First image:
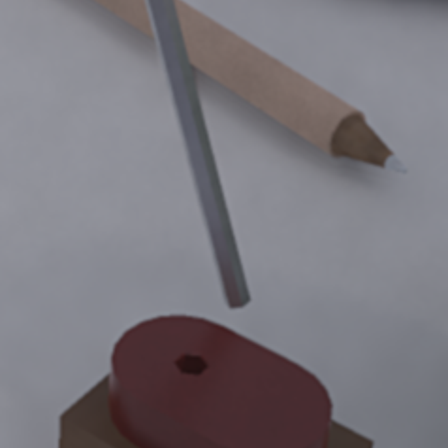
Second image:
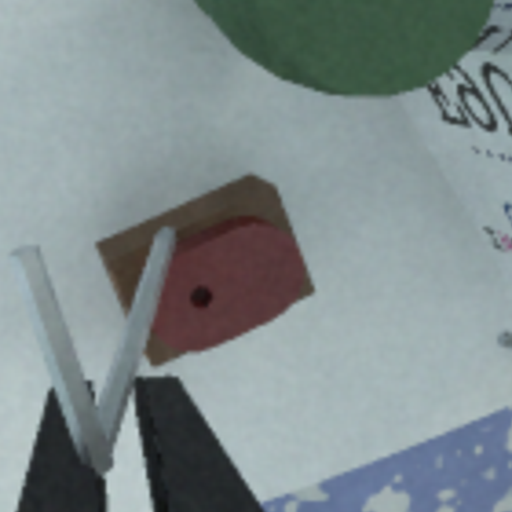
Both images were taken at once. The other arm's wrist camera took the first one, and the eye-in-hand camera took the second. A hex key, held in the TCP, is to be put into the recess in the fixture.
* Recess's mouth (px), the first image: (191, 363)
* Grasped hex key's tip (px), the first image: (238, 303)
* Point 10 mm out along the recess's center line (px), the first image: (197, 294)
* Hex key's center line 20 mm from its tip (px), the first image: (198, 150)
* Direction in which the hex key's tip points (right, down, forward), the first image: [0.28, 0.89, 0.36]
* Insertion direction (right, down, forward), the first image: [0.01, 0.82, 0.57]
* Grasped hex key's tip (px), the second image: (166, 235)
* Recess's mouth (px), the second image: (201, 297)
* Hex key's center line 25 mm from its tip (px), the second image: (146, 300)
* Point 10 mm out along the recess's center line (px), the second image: (218, 314)
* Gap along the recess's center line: 1 mm
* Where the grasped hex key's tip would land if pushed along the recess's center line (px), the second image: (166, 234)
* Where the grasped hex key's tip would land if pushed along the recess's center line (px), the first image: (237, 307)
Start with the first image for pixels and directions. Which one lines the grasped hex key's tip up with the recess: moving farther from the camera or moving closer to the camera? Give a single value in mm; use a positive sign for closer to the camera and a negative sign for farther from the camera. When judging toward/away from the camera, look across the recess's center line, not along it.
11
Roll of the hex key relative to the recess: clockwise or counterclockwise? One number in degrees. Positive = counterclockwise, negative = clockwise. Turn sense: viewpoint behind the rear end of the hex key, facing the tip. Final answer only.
-4
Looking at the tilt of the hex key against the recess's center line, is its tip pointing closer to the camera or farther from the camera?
Closer
